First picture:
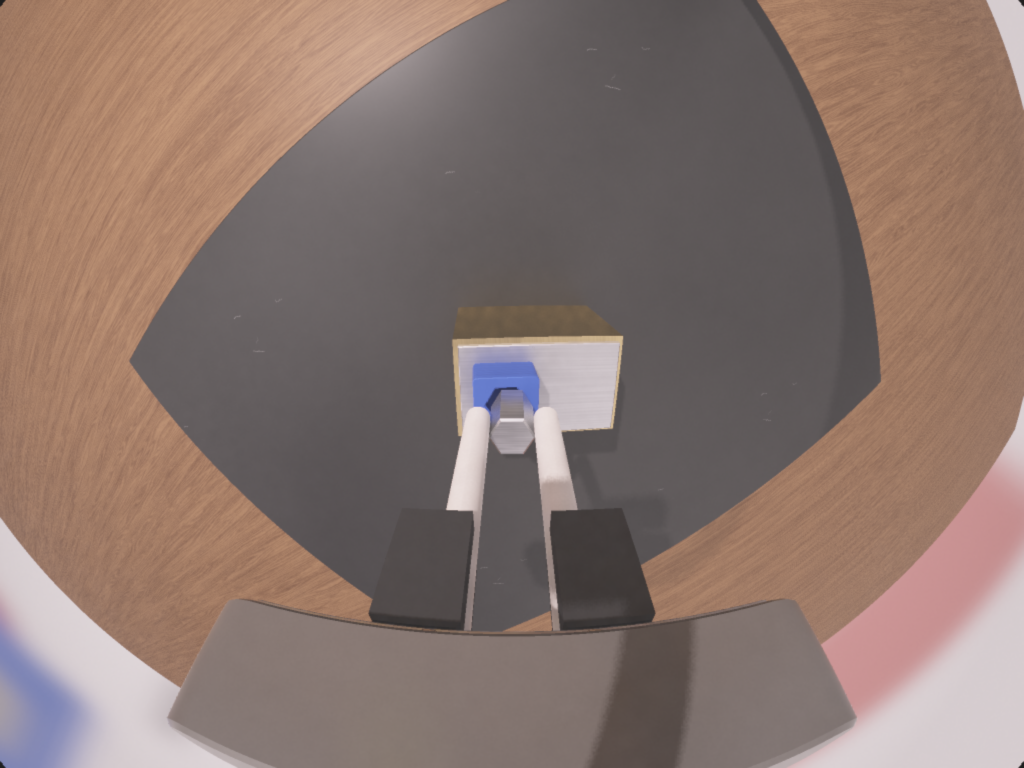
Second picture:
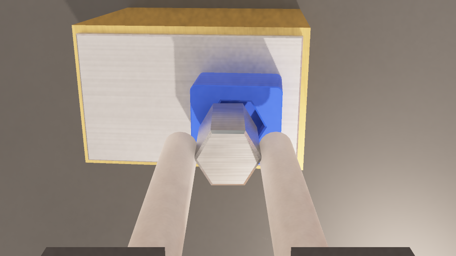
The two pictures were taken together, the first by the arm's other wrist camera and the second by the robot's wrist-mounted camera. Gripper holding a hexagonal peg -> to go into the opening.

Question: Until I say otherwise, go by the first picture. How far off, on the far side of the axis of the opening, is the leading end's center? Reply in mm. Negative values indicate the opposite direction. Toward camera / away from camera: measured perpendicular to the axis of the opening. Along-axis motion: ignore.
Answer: 1

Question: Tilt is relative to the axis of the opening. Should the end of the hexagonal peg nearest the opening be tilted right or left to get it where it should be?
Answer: left

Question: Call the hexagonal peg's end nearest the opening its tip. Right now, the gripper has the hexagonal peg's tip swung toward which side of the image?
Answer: Right
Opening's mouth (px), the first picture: (506, 405)
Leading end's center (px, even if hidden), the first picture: (511, 405)
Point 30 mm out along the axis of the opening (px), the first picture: (511, 434)
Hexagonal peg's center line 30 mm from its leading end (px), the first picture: (511, 435)
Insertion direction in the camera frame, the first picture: [-0.09, -0.40, 0.91]
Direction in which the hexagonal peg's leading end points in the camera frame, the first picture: [0.00, -0.40, 0.92]
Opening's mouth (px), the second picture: (235, 126)
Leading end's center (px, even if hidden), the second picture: (228, 126)
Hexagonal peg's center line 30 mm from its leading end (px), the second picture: (228, 156)
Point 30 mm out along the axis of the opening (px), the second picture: (228, 155)
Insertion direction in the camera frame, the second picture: [0.09, -0.32, 0.94]
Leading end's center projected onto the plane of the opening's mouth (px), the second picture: (228, 125)
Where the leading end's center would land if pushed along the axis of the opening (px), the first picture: (511, 405)

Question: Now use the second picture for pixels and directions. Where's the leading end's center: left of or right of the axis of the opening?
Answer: Left

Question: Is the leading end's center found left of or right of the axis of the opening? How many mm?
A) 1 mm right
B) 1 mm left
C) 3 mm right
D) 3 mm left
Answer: D
